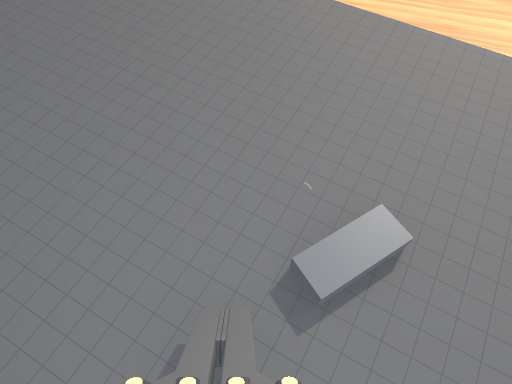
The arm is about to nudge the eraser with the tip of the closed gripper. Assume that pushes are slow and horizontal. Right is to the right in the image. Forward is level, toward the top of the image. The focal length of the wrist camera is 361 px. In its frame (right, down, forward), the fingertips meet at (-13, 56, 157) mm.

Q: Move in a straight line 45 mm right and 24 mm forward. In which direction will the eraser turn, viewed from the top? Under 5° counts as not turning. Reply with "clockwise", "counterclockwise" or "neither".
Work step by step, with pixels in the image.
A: The push goes from (225, 320) to (322, 267).
In the image, it goes mostly right.
The center of mass is at (350, 252).
The push's line passes through the center of mass.
Pushing right, through the center of mass, slides it with almost no turn.
Answer: neither

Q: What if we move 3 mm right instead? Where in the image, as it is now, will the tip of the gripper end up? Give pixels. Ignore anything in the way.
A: (231, 321)

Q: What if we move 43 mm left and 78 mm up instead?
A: (36, 248)
